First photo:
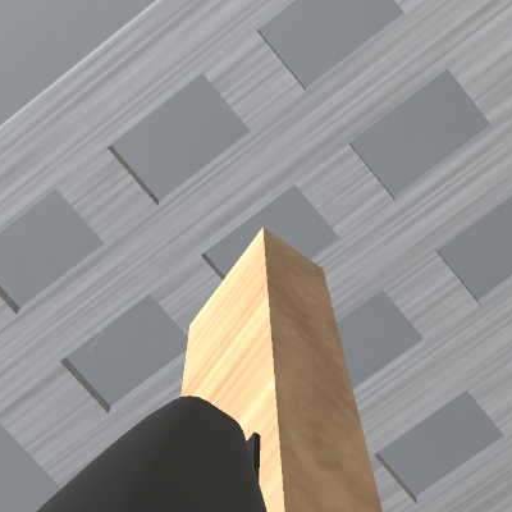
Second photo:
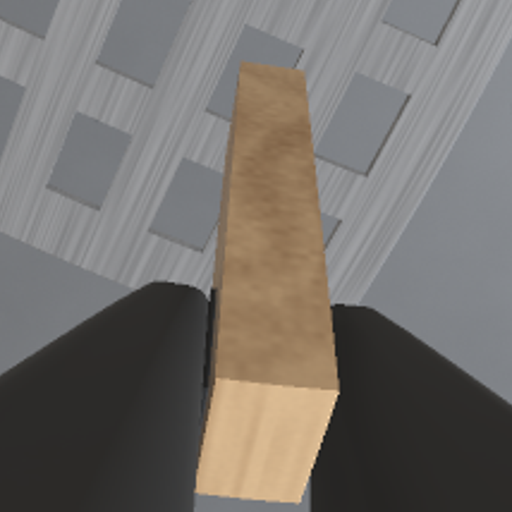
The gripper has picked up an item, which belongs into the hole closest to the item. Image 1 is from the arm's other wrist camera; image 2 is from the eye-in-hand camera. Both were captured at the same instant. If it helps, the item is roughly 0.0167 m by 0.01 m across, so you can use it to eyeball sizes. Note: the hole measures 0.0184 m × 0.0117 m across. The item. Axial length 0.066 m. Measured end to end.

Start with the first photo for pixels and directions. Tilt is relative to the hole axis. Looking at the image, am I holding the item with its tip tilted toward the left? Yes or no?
Yes
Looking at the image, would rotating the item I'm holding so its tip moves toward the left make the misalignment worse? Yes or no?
Yes
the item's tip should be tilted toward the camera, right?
yes
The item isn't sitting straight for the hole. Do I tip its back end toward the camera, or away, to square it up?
Away
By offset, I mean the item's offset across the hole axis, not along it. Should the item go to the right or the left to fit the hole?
It should go to the right.
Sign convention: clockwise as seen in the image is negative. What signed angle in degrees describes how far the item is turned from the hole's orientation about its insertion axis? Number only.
15.2
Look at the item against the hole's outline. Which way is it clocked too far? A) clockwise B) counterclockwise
B
